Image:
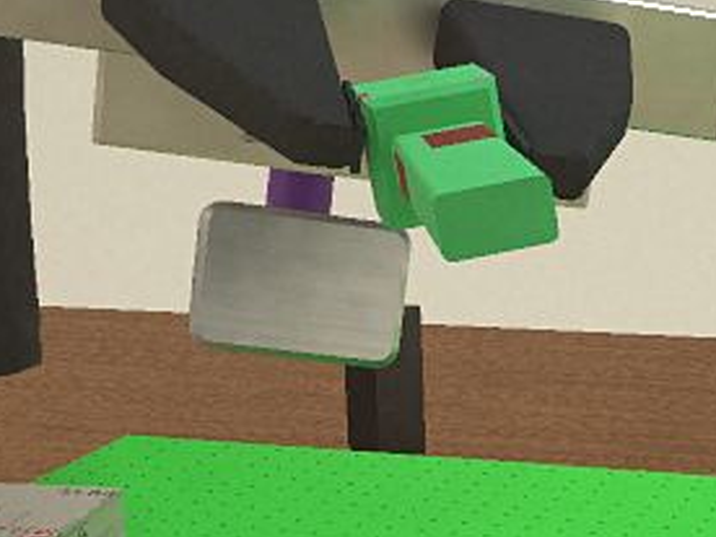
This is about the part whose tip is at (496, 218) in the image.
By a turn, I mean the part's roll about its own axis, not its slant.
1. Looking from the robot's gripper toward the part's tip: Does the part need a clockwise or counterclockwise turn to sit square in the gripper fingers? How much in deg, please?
19° counterclockwise
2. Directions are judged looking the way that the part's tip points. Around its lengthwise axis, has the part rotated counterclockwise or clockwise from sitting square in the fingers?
clockwise
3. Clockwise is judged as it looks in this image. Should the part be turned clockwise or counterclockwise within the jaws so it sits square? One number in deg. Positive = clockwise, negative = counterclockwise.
+19
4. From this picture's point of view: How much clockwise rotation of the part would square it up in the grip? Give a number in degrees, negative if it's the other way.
+19
